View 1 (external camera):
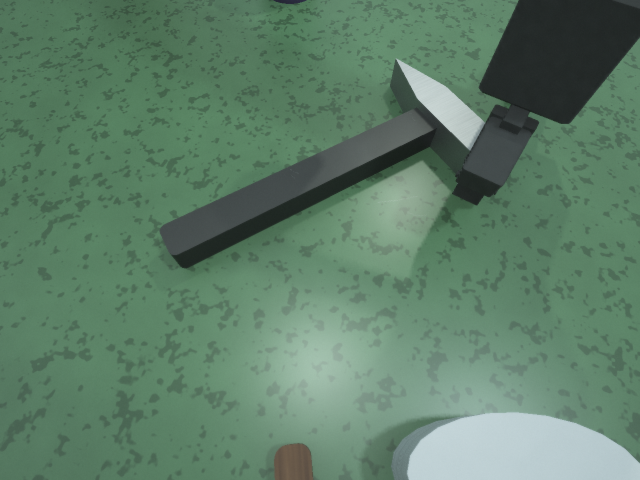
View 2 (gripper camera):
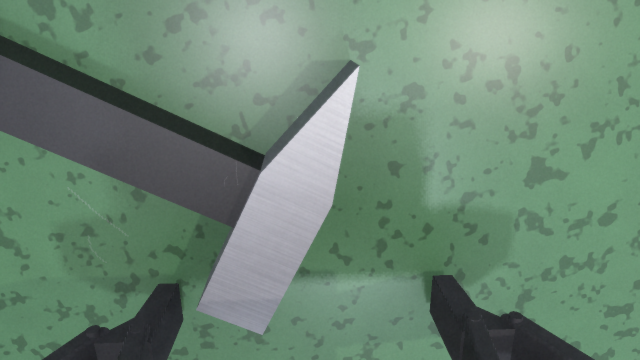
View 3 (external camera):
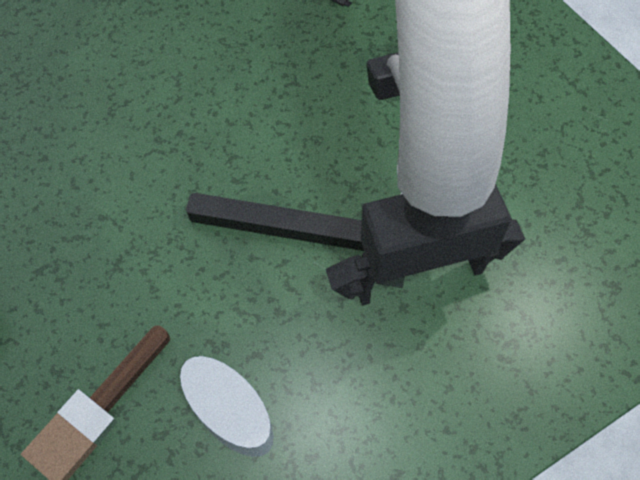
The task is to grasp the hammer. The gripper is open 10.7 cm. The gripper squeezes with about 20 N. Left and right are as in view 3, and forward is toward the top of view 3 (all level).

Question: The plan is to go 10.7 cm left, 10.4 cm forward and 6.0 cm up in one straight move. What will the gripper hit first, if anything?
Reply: Nothing
